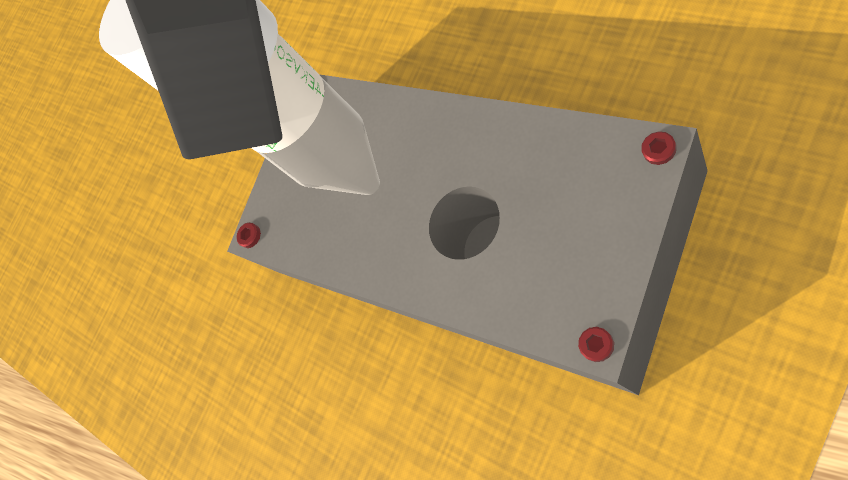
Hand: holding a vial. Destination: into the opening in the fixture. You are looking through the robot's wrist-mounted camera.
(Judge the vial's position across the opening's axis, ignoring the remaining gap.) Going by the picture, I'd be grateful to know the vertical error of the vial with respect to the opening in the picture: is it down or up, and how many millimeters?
Down, 7.3 mm
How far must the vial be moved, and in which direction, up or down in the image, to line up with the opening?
7.3 mm up
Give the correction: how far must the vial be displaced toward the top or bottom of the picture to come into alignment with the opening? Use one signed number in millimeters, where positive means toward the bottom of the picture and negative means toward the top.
-7.3 mm
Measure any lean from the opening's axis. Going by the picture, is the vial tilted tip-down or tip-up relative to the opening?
tip-down
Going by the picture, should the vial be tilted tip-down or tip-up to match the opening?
tip-up
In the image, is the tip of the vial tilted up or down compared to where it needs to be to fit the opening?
down
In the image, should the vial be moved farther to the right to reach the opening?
No
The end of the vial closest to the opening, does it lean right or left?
It leans right.
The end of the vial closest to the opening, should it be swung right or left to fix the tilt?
It should be swung left.
